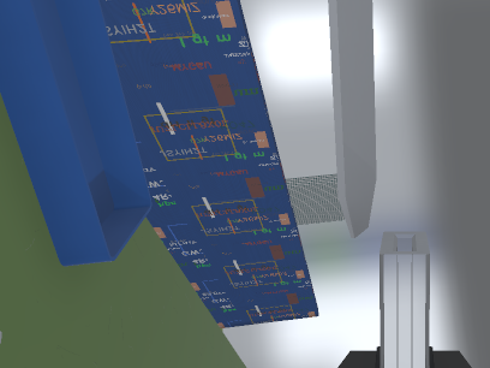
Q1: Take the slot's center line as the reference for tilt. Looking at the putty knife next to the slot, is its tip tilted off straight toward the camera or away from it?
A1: Its tip is tilted off away from the camera.

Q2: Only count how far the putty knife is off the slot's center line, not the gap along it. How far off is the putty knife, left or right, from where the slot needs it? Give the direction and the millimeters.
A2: 7 mm left

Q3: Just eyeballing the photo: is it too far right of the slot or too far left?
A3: It's too far left.

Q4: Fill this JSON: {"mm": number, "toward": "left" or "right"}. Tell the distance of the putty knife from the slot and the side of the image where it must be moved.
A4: {"mm": 7, "toward": "right"}

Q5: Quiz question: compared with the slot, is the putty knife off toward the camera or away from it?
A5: Away from it

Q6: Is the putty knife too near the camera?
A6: No

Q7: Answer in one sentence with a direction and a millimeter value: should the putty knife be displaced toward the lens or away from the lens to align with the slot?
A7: It should be displaced 5 mm toward the lens.

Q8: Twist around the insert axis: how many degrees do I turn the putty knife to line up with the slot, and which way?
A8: 24°, counterclockwise

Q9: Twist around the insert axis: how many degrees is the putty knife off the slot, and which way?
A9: 24°, clockwise
